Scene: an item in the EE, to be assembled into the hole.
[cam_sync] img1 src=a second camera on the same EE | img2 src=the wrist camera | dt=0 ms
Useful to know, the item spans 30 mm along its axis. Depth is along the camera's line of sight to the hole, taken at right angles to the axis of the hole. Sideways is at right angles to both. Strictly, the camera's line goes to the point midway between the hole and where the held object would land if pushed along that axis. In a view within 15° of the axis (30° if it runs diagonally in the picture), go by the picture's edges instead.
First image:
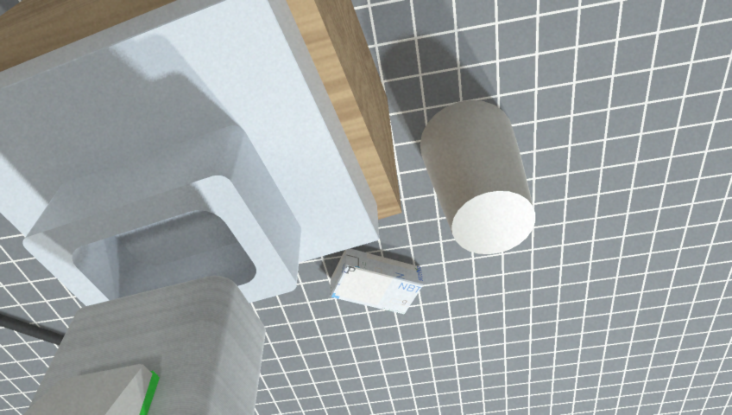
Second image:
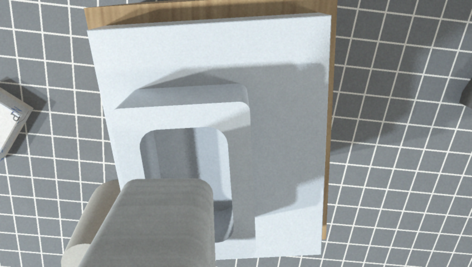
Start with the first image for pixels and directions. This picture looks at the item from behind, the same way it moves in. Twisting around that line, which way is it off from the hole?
Clockwise.
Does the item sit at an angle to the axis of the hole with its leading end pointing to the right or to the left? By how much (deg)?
0°
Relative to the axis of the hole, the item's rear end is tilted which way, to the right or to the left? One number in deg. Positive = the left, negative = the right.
0
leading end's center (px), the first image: (172, 324)
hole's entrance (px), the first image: (165, 265)
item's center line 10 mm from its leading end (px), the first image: (160, 364)
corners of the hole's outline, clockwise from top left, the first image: (61, 252), (212, 204), (264, 278), (126, 317)
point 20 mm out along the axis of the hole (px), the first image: (140, 335)
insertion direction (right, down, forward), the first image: [-0.03, -0.63, 0.78]
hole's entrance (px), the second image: (189, 190)
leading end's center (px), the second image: (172, 240)
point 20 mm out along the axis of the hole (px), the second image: (179, 234)
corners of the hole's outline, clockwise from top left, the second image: (136, 130), (226, 125), (234, 241), (157, 245)
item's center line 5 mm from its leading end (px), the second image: (168, 254)
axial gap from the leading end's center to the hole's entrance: 16.5 mm
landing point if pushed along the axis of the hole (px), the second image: (181, 204)
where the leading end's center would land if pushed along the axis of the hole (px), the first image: (190, 268)
